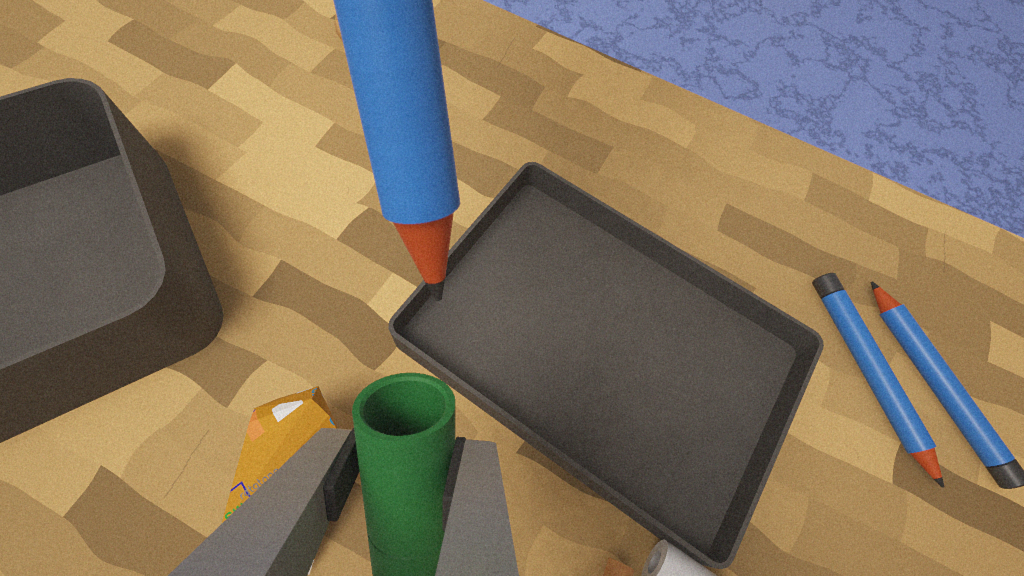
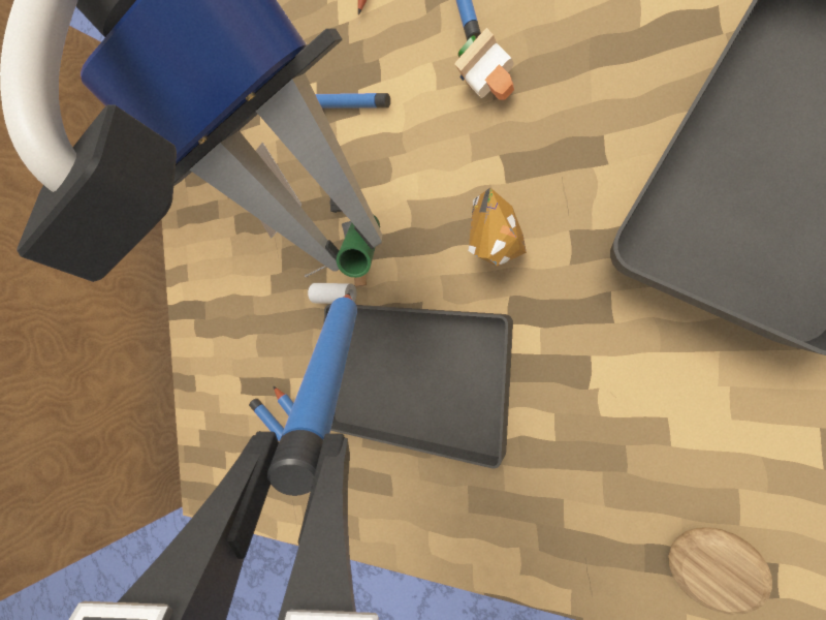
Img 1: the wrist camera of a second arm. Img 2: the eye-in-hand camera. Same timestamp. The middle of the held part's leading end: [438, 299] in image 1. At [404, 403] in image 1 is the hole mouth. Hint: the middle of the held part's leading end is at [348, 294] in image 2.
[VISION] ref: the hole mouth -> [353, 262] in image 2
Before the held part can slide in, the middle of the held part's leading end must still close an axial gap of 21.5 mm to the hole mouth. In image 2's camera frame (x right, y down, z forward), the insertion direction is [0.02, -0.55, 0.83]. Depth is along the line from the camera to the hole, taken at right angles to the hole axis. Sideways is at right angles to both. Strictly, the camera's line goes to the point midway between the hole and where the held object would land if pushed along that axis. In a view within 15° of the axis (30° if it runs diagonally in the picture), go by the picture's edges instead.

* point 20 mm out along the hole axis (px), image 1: [399, 323]
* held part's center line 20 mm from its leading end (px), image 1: [421, 209]
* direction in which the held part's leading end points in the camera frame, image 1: [0.08, 0.85, 0.53]
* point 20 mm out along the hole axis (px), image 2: [348, 278]
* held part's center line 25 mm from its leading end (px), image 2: [342, 313]
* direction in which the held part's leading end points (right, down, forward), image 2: [-0.03, -0.43, 0.90]
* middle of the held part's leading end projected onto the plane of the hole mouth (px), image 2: [354, 276]
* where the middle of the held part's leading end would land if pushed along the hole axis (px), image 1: [439, 382]

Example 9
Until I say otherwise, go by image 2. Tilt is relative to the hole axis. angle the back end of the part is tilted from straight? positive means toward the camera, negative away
+9°

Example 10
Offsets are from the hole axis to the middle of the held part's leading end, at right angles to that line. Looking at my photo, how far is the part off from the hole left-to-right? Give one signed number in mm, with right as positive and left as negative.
+3.0 mm

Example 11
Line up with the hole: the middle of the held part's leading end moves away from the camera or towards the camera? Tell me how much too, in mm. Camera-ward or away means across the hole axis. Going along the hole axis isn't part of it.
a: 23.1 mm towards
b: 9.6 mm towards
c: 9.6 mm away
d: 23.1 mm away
b
